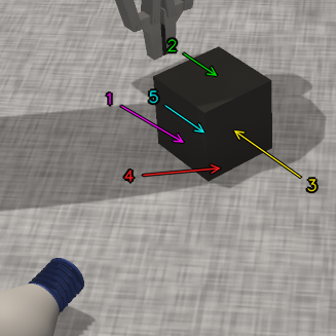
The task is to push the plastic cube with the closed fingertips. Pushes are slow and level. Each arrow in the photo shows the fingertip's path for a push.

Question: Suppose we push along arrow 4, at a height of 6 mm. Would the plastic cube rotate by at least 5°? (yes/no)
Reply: yes
